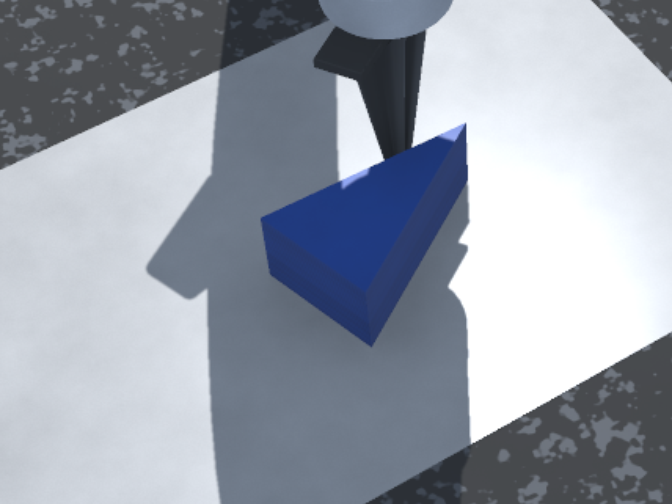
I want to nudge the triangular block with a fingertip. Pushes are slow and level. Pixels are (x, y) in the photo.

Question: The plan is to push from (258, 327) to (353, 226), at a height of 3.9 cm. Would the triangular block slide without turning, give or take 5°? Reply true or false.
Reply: true
